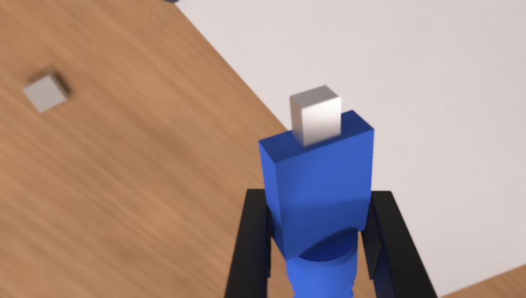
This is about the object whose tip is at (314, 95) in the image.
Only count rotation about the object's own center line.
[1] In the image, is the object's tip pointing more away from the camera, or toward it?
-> Toward
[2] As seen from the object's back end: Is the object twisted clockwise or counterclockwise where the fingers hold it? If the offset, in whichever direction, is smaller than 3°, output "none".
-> Clockwise
